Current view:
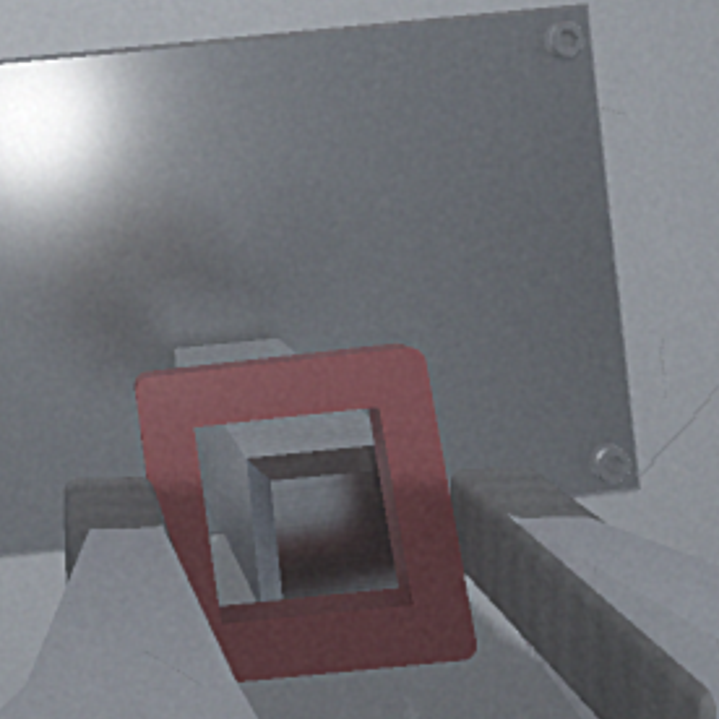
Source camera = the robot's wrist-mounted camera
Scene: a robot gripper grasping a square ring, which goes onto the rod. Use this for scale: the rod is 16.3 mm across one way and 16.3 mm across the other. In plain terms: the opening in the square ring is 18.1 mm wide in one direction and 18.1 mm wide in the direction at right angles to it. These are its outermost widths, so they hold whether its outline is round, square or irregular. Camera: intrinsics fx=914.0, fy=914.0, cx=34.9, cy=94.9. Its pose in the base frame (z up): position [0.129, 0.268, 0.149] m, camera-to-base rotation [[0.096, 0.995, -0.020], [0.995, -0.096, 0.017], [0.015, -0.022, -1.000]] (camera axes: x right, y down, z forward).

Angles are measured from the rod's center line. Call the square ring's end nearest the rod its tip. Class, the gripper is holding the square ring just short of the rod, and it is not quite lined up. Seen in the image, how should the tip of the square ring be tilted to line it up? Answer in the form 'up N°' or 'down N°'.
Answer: up 7°

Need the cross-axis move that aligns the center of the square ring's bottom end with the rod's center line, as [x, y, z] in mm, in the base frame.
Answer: [5.2, 5.0, 0.0]

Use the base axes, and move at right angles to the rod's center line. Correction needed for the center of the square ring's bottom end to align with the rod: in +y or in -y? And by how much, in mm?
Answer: 5 mm +y

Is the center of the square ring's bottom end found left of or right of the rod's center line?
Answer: Left

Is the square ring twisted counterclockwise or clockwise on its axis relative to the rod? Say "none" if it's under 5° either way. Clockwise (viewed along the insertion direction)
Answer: none

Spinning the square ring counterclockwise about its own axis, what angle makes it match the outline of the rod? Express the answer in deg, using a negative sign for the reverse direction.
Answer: -1

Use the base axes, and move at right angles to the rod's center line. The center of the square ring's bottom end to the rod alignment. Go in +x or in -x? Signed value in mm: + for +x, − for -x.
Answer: +5

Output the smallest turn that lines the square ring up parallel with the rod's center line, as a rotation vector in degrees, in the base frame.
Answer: [-4, 8, 0]

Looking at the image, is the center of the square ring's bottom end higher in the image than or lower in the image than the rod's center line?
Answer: Higher

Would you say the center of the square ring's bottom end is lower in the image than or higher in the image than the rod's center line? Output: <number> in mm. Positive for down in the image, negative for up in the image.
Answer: -5

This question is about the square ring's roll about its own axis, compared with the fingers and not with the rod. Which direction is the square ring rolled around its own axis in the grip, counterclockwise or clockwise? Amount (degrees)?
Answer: 6° counterclockwise
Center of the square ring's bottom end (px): (291, 501)
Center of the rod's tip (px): (336, 535)
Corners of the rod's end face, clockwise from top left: (270, 481), (389, 468), (401, 589), (282, 602)
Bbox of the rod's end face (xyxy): [270, 468, 401, 602]
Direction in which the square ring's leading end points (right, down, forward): [0.07, 0.15, 0.99]
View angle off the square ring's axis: 19°
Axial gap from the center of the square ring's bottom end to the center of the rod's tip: 3 mm
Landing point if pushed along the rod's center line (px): (283, 490)
